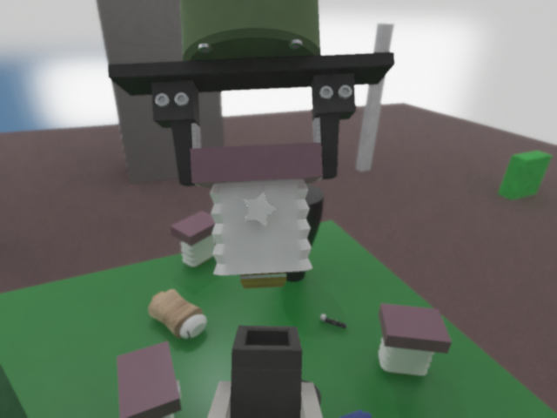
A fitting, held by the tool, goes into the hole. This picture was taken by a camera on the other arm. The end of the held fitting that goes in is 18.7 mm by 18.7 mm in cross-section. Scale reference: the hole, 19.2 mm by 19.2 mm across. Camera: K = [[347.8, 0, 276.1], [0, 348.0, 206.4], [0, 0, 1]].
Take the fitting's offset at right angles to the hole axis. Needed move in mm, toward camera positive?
-4 mm
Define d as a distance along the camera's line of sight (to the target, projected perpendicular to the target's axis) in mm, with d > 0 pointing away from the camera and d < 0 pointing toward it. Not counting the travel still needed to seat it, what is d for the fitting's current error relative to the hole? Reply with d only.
-4
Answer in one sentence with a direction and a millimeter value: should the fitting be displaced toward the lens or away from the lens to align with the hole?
It should be displaced 4 mm away from the lens.
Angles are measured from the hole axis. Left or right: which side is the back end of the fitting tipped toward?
Left
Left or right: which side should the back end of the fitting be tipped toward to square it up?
Right
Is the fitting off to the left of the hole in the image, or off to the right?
It's off to the left.
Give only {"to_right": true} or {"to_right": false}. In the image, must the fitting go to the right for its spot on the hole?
{"to_right": true}
